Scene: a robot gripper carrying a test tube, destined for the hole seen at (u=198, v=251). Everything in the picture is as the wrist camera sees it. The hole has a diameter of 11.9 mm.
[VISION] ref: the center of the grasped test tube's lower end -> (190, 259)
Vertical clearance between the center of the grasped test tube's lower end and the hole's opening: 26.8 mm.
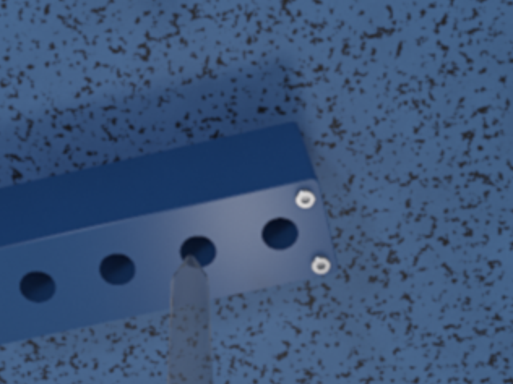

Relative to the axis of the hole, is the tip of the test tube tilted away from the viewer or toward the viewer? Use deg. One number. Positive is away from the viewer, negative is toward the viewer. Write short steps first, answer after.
If it were straight, the test tube would be seen about 39° from end-on
It's seen about 38° from end-on
Its tail end leans 39 - 38 = 1° toward the viewer, so its tip points away from the viewer
=> 1

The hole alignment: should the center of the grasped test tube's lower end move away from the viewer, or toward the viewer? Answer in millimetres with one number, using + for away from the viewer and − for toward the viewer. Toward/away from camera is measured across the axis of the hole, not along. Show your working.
Tip at (190, 259), hole at (198, 251)
Gap along the axis ≈ 26.8 mm
Pushed straight in, it lands at (190, 199)
Its miss has a component of 52.7 px toward the viewer
Scale that way ≈ 2.8 px/mm
Offset = 52.7 / 2.8 = 18.8 mm
=> 18.8

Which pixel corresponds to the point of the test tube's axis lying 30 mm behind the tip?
(190, 352)

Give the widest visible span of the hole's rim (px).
37 px

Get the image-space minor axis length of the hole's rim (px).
32 px

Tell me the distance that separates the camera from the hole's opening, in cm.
21.8 cm

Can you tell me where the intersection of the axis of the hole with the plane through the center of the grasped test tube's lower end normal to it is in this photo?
(199, 318)
